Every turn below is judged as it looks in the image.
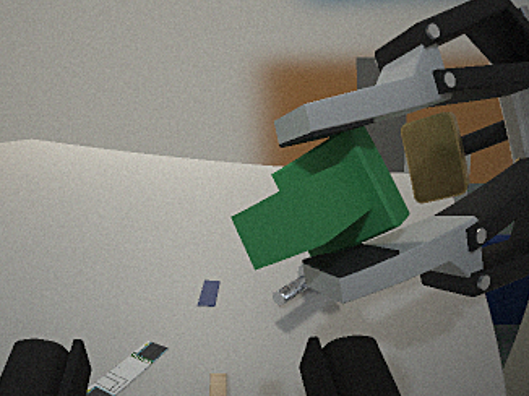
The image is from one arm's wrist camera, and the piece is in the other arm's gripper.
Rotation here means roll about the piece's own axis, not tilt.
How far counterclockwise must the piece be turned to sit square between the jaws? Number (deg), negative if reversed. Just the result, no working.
-16
